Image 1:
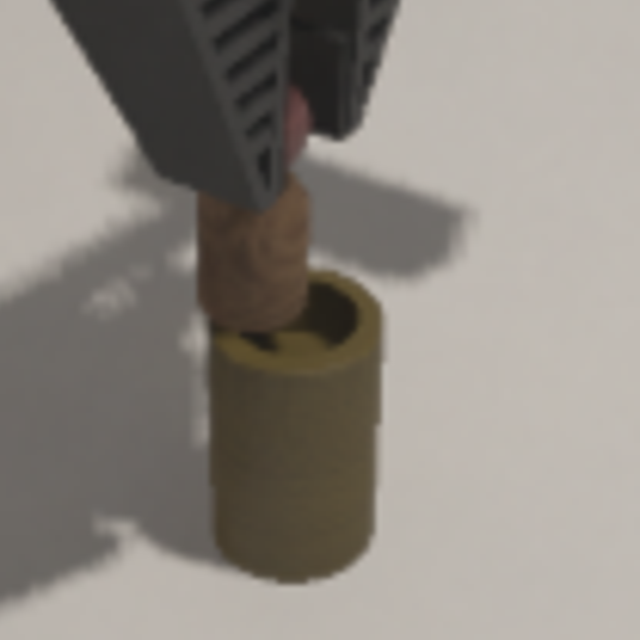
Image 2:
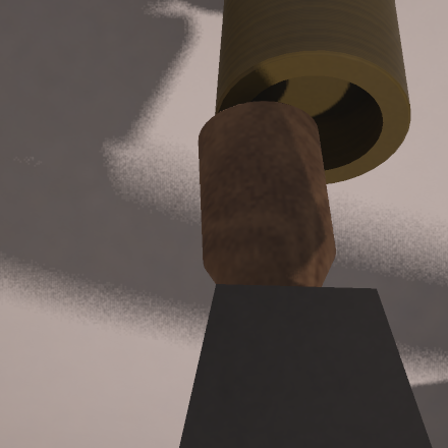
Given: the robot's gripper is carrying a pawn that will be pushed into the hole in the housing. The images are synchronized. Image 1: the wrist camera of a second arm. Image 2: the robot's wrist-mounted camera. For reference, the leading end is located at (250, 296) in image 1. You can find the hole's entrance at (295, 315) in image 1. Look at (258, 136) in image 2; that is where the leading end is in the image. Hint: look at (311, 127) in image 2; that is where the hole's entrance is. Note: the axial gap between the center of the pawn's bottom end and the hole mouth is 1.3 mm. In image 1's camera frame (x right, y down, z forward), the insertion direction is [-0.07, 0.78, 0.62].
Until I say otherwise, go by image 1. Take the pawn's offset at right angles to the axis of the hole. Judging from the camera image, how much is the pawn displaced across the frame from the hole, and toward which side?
6.8 mm toward the left
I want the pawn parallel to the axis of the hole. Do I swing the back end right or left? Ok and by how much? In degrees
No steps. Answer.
Left, 2°
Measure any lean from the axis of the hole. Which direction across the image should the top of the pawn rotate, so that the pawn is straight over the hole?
Left
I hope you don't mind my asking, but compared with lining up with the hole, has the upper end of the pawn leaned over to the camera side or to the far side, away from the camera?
Camera side
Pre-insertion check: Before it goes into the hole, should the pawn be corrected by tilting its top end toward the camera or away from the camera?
Its top end should be tilted 8° away from the camera.
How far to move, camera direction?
3.2 mm toward the camera.
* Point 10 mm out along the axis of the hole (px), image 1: (296, 262)
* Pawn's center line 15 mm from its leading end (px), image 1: (253, 223)
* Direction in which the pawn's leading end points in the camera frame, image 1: [-0.11, 0.68, 0.72]
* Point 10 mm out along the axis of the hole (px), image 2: (313, 184)
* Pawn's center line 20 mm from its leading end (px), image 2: (270, 266)
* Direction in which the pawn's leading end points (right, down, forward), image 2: [-0.08, -0.86, 0.50]
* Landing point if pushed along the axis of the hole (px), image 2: (258, 129)
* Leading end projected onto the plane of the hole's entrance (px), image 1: (251, 302)
